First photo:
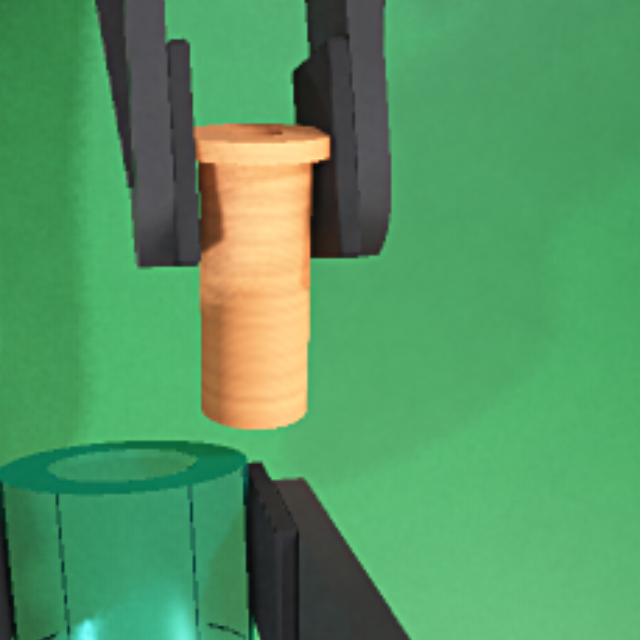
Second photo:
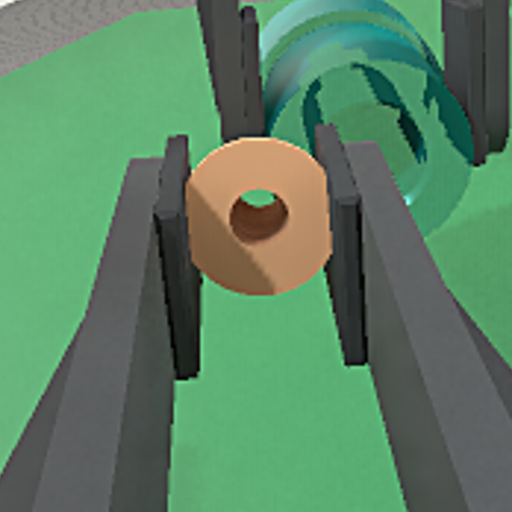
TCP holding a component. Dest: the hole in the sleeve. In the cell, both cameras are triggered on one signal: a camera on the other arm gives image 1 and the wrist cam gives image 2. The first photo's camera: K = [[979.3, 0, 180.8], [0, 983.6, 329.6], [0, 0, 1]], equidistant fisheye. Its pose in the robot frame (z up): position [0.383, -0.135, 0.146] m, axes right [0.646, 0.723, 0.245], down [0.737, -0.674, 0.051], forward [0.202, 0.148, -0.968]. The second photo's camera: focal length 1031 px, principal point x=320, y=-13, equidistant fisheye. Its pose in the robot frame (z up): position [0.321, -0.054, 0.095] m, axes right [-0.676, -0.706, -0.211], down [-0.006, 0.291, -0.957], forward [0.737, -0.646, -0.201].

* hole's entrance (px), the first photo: x=121, y=464
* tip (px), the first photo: x=253, y=407
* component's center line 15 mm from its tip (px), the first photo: x=254, y=268
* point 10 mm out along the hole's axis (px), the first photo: x=115, y=369
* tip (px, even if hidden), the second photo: x=259, y=183
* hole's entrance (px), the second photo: x=371, y=160
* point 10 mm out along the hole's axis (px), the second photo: x=383, y=189
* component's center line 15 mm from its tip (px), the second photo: x=259, y=199
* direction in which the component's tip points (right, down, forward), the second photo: [-0.06, 0.08, 1.00]
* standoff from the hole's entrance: 5.1 mm
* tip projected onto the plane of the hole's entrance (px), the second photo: x=257, y=168
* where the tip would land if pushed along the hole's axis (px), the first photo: x=255, y=455
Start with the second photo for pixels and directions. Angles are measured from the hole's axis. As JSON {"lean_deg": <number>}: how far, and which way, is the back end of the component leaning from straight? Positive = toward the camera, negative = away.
{"lean_deg": 15}
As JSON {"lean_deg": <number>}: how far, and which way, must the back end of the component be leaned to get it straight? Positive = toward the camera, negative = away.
{"lean_deg": -15}
